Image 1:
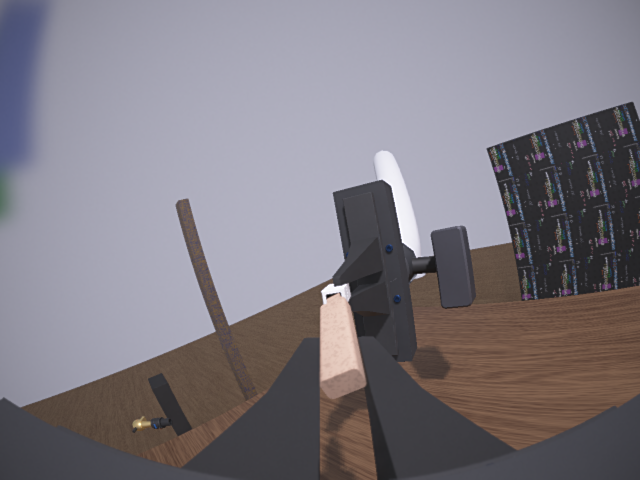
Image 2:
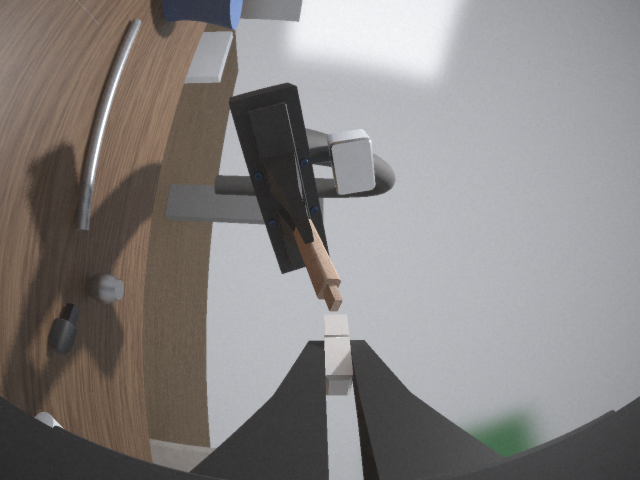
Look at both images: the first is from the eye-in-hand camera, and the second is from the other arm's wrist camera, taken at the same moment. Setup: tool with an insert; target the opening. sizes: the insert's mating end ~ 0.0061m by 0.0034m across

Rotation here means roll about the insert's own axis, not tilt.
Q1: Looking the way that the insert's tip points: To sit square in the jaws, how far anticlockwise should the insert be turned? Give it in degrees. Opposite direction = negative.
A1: -28

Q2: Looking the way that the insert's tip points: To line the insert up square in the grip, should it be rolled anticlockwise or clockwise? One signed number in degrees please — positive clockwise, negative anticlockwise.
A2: 28

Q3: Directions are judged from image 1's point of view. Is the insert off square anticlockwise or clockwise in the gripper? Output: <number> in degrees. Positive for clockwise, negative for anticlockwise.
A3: -28

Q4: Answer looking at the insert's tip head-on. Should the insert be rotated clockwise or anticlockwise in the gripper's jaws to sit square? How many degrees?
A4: 28° anticlockwise
